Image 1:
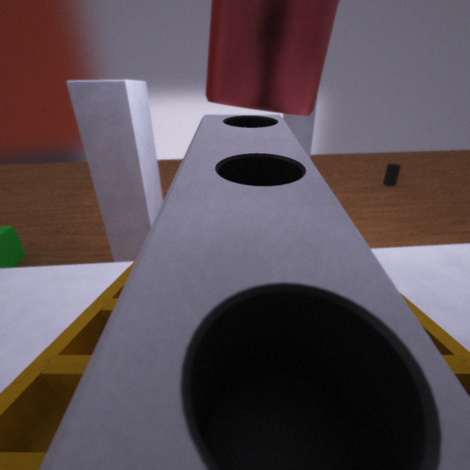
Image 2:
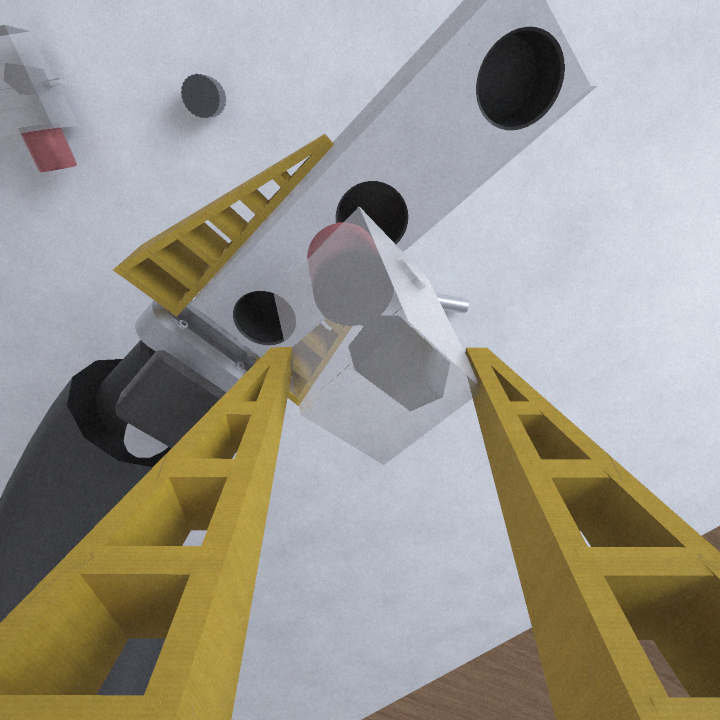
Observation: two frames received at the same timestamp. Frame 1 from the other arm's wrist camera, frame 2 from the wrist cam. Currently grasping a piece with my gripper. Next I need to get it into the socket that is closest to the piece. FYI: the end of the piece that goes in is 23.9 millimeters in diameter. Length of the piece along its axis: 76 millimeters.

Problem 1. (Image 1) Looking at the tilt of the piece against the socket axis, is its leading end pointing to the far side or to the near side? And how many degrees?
8° to the near side
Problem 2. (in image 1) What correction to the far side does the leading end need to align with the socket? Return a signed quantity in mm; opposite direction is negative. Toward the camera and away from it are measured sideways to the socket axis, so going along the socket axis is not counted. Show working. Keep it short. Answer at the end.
Image 1: leading end at (258, 108), socket at (260, 167)
Image 2: leading end at (341, 256), socket at (371, 219)
Let g be the gap along the axis, d the offset away from image 1's camera, and s the offset to the right in image 1
s ≈ -1.2 mm
In image 1 it looks 12.8 mm out along the axis: 0.94 g + 0.35 d = 12.8
In image 2 it looks -11.0 mm across the axis (right is positive): 0.83 d + 0.56 s = -11.0
Solving: g = 18.3 mm, d = -12.4 mm
Answer: 12.4
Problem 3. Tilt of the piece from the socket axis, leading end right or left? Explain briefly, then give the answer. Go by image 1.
Leading end at (258, 108)
10 mm back along its center line: (266, 55)
If it were straight, that would be at (260, 54)
The difference has a component of 5.6 px right
At about 4.92 px/mm, that's 5.6 / 4.92 = 1.1 mm
Its rear end leans asin(1.1 / 10) = 6° that way, so its leading end points left
Answer: Left
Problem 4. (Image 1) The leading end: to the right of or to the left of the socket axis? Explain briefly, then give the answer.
Leading end at (258, 108), socket at (260, 167)
Gap along the axis ≈ 18.3 mm
Pushed straight in, it lands at (255, 184)
Its miss has a component of 4.2 px left
Scale that way ≈ 3.61 px/mm
Offset = 4.2 / 3.61 = 1.2 mm
Answer: Left
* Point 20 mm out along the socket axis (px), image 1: (264, 92)
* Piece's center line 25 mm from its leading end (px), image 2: (353, 288)
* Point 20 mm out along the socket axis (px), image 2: (373, 238)
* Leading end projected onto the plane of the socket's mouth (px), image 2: (343, 237)
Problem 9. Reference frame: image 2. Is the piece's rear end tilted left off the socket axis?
No
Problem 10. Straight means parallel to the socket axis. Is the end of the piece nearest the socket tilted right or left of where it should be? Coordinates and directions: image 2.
left
